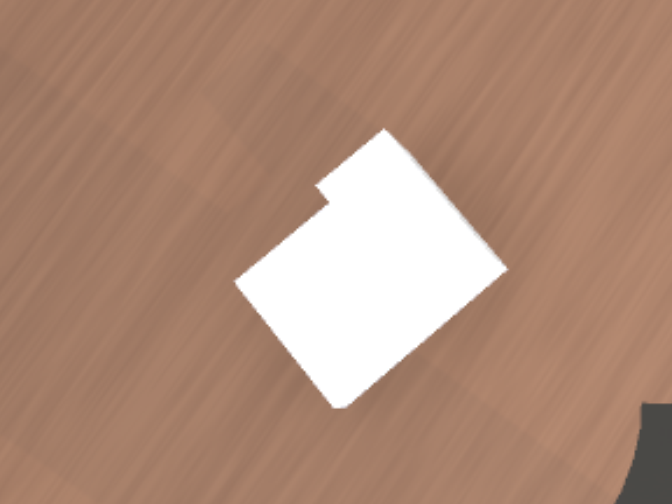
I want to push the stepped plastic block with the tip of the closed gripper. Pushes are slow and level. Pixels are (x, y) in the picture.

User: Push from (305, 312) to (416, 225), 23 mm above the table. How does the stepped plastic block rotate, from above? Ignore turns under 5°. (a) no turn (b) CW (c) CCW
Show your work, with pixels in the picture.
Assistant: In the picture, it goes mostly right.
The center of mass is at (387, 256). Projected to the push's height, it's at (381, 254).
The push's line passes through the center of mass.
Pushing right, through the center of mass, slides it with almost no turn.
Answer: a
